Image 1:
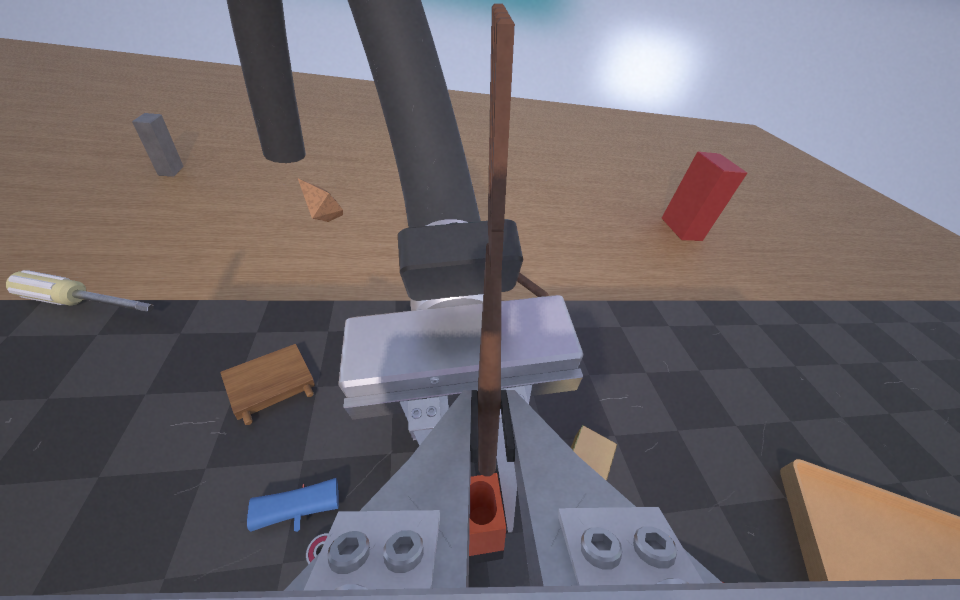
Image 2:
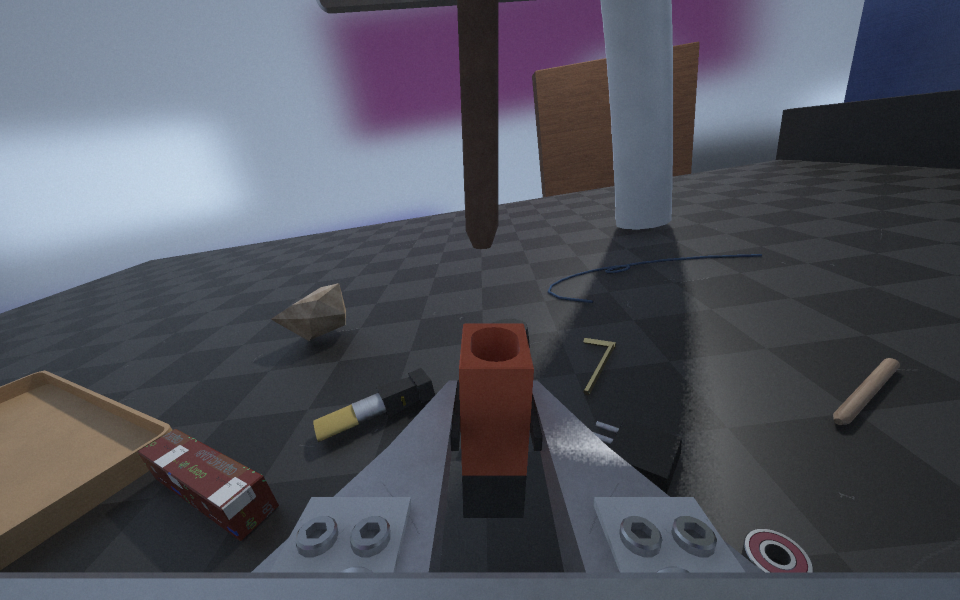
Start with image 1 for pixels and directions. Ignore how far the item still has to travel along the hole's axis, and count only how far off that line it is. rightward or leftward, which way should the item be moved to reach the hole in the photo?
leftward

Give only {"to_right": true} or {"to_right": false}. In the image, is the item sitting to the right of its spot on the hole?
{"to_right": true}

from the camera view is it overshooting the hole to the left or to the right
to the right

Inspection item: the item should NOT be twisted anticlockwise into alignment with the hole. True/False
False

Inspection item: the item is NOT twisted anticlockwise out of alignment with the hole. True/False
True

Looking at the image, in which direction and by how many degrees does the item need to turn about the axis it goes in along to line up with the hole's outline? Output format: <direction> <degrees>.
counterclockwise 7

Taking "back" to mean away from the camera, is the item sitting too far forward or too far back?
too far back

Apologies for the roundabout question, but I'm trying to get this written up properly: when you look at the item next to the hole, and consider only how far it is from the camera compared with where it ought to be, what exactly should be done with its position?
Move it closer to the camera

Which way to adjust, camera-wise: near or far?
Near.
